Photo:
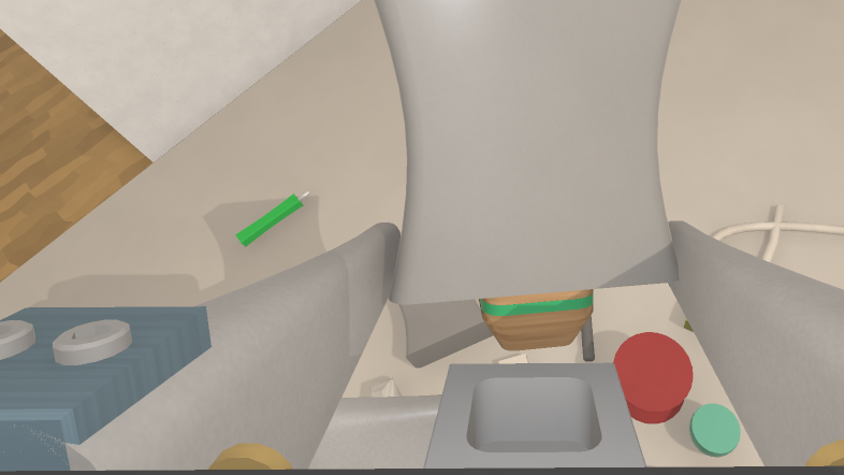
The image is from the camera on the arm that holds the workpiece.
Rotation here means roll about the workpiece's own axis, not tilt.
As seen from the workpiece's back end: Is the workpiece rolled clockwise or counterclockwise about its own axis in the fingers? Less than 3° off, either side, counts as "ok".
Counterclockwise
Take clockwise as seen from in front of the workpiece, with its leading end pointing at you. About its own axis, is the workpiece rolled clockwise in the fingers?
Yes
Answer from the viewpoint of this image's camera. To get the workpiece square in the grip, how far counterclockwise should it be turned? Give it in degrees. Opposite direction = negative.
-9
